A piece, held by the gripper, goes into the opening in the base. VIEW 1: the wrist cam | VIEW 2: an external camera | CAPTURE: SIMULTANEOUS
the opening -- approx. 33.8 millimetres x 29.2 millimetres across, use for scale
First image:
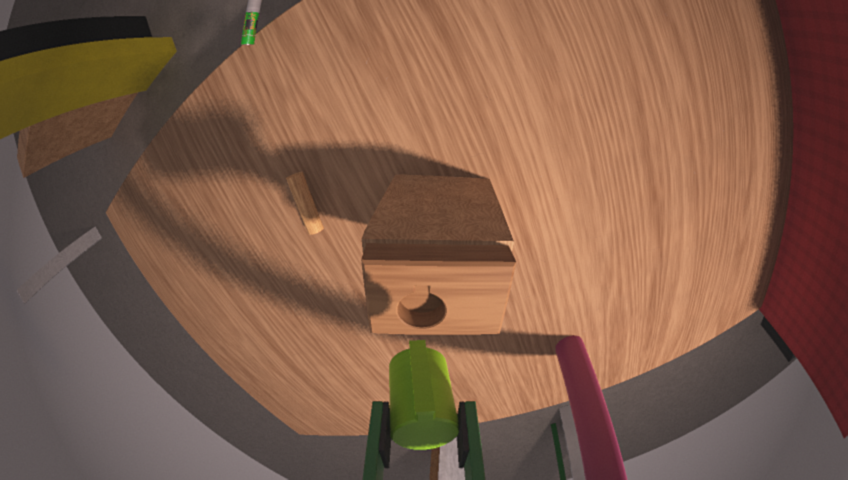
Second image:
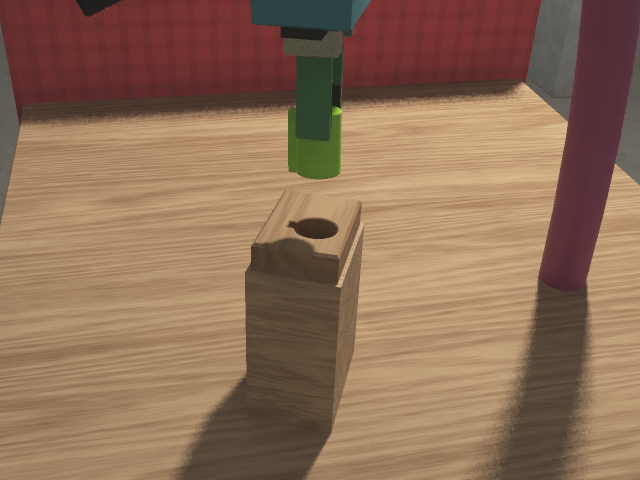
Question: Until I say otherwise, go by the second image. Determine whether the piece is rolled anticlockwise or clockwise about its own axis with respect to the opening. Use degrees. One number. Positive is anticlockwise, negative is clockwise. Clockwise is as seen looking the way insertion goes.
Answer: 1
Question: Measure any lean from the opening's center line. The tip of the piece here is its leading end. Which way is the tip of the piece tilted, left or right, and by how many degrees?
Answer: Right, 3 degrees
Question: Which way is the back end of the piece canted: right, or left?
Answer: It's canted left.
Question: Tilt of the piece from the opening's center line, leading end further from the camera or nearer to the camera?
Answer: nearer
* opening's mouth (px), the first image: [421, 311]
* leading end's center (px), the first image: [417, 365]
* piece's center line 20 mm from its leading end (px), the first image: [421, 397]
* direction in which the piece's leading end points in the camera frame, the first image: [-0.09, -0.43, 0.90]
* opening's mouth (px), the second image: [315, 227]
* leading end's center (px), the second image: [318, 172]
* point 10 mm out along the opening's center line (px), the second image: [316, 214]
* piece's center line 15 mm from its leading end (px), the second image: [318, 150]
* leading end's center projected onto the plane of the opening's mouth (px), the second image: [315, 228]
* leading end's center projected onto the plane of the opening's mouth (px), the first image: [418, 311]
